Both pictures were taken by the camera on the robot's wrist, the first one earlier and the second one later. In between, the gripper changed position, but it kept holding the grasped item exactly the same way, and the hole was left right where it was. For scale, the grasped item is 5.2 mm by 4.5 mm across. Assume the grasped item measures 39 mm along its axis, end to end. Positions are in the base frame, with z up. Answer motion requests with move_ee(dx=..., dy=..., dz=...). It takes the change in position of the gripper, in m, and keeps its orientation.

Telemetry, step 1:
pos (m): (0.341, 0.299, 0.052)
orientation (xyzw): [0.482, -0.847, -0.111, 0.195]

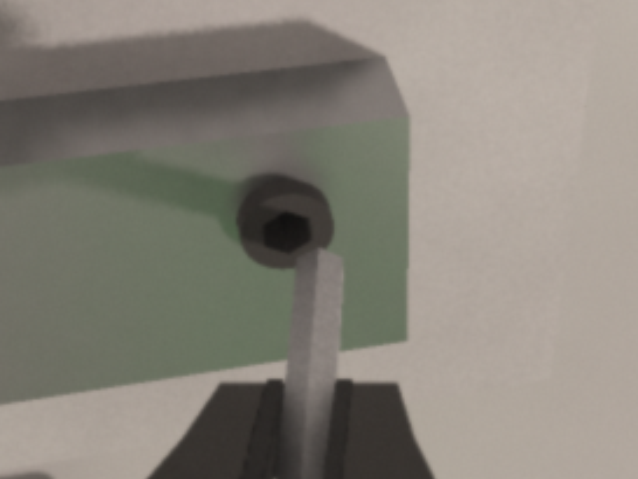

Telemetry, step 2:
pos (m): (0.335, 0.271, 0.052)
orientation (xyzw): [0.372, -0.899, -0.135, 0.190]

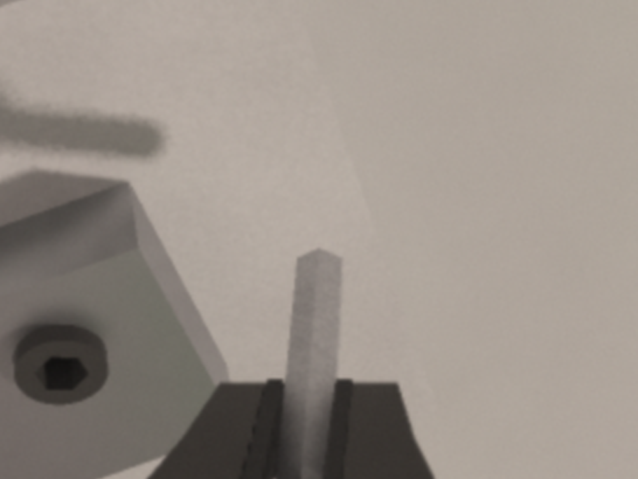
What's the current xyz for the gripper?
(0.335, 0.271, 0.052)

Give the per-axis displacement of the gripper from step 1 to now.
(-0.006, -0.028, 0.000)
